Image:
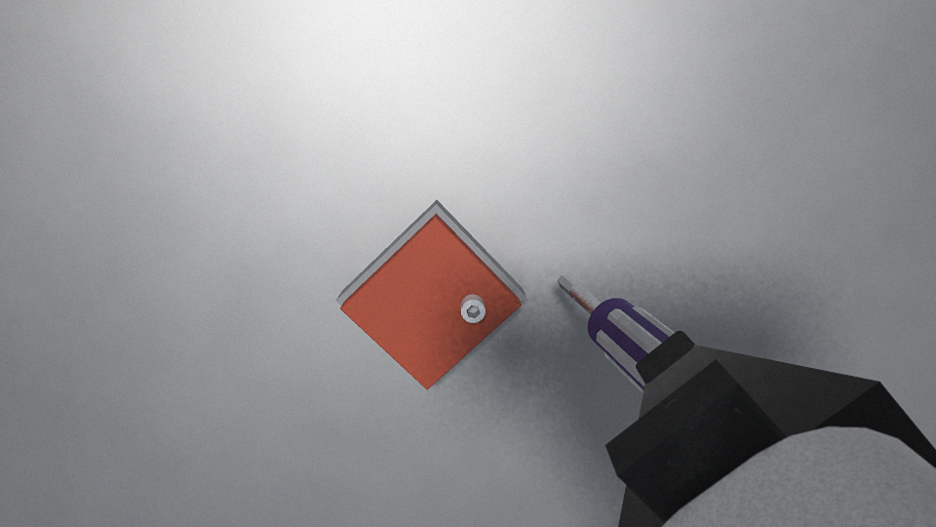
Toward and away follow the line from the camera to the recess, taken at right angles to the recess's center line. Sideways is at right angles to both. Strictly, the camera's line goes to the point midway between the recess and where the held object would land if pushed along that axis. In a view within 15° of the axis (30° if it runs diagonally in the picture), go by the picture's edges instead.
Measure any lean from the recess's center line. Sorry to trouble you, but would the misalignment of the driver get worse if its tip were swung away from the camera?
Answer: No
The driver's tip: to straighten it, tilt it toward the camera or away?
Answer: Away, by 10°.
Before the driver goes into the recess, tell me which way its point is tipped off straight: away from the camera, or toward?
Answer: Toward
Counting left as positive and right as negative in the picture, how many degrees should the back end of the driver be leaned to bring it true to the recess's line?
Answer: 10°
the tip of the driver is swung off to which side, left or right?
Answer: left
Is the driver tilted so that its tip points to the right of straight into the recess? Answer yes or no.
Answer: no
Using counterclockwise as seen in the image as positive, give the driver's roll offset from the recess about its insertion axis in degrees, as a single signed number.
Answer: 11
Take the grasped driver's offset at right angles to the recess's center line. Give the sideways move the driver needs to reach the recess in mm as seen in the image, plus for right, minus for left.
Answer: -32.3 mm
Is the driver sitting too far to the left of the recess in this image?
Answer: No
